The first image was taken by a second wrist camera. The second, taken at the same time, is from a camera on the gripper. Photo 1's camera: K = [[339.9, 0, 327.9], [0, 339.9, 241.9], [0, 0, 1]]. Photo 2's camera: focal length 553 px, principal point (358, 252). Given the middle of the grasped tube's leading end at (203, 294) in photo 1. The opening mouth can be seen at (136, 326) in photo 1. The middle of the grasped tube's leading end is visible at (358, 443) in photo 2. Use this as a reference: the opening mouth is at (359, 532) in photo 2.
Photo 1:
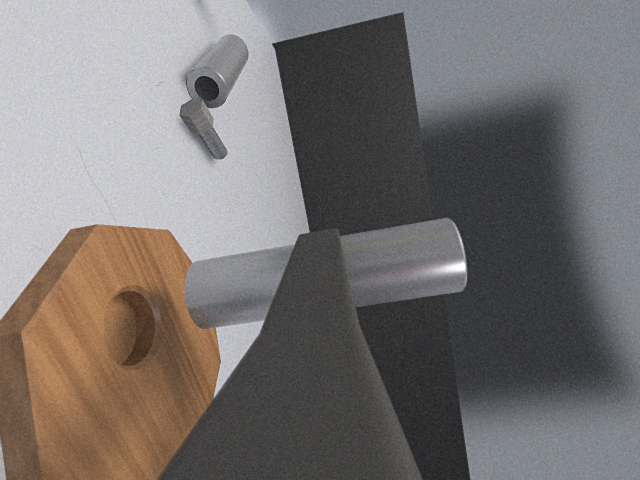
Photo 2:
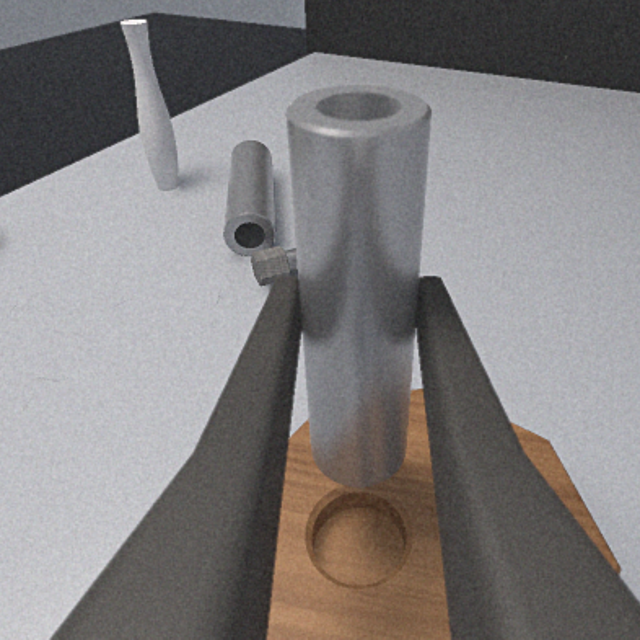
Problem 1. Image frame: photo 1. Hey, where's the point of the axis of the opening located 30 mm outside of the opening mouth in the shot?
(203, 316)
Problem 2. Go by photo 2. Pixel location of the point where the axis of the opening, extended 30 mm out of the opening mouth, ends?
(359, 474)
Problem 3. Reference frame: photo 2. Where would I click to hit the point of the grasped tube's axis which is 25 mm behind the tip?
(358, 388)
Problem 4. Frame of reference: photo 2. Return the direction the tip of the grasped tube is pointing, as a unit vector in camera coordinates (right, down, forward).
[0.00, 0.83, 0.55]
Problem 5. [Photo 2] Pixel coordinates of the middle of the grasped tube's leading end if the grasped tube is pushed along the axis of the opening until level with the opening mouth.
(358, 491)
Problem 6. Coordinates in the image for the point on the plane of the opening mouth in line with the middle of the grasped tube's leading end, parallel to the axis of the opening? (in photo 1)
(150, 302)
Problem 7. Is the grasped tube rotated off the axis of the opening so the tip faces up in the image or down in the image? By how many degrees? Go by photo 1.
0.0°
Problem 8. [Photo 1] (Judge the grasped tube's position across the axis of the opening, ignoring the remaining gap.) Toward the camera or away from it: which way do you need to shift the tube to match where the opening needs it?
Toward
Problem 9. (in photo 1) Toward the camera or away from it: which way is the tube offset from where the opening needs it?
Away
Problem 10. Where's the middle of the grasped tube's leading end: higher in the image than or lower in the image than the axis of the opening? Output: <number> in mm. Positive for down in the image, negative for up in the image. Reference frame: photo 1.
-9.2
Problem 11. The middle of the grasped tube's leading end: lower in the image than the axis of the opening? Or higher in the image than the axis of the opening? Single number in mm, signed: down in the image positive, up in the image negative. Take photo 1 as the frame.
-9.2
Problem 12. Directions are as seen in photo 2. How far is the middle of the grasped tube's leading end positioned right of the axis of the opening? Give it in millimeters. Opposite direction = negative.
0.0
